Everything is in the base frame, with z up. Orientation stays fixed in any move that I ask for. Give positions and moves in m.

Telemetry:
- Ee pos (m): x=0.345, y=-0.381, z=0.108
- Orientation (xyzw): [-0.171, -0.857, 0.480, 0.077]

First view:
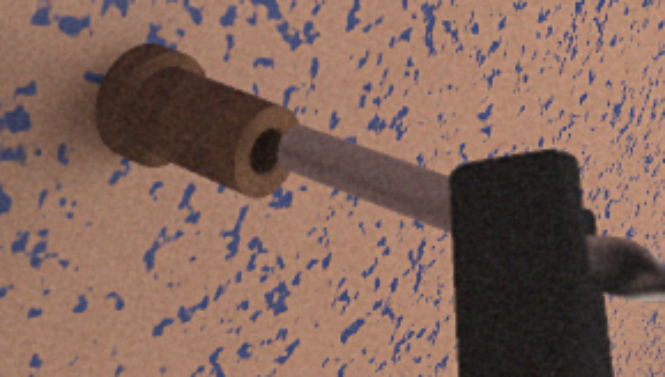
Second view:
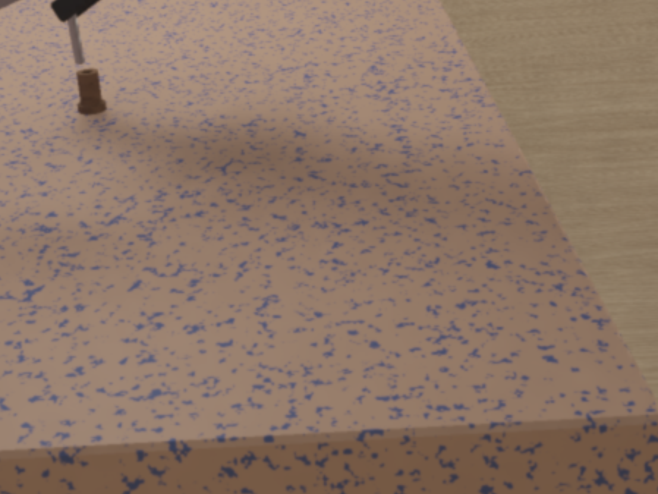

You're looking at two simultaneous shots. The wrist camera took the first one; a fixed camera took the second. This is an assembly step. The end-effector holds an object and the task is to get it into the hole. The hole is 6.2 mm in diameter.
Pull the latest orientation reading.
[-0.171, -0.857, 0.480, 0.077]

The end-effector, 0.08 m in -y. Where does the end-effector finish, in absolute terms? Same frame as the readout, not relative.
x=0.345, y=-0.461, z=0.108
